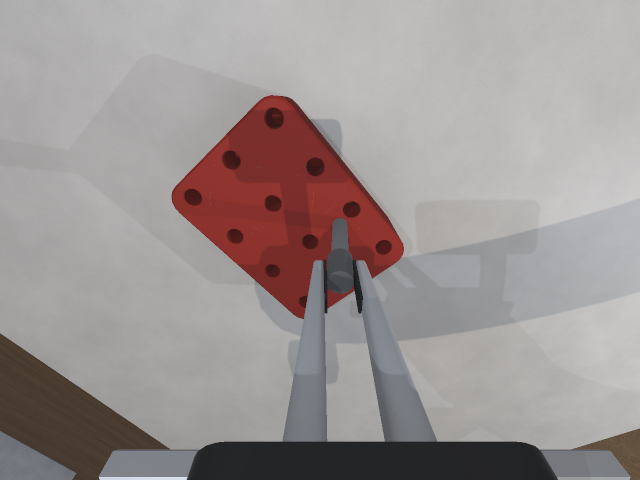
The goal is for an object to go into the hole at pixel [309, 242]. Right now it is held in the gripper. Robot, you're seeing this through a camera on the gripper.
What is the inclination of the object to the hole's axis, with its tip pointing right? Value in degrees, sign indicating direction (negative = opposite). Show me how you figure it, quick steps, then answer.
Tip at [339, 224]
50 mm back along its center line: [340, 269]
If it were straight, that would be at [345, 264]
The difference has a component of 5.7 px left
At about 2.06 px/mm, that's 5.7 / 2.06 = 2.8 mm
Its rear end leans asin(2.8 / 50) = 3° that way, so its tip points right
Answer: 3
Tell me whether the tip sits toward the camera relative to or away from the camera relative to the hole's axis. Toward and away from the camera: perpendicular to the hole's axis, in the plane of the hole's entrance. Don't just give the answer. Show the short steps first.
Tip at [339, 224], hole at [309, 242]
Gap along the axis ≈ 0.5 mm
Pushed straight in, it lands at [339, 224]
Its miss has a component of 17.3 px toward the camera
Scale that way ≈ 1.4 px/mm
Offset = 17.3 / 1.4 = 12.4 mm
Answer: toward
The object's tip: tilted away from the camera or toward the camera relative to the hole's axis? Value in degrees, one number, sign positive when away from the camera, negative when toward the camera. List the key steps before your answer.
If it were straight, the object would be seen about 23° from end-on
It's seen about 26° from end-on
Its rear end leans 26 - 23 = 3° away from the camera, so its tip points toward the camera
Answer: -3
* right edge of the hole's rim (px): [317, 242]
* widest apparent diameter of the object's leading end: 15 px
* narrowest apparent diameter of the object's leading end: 13 px
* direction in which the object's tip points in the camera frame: [0.06, -0.48, 0.87]
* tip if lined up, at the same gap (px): [309, 242]
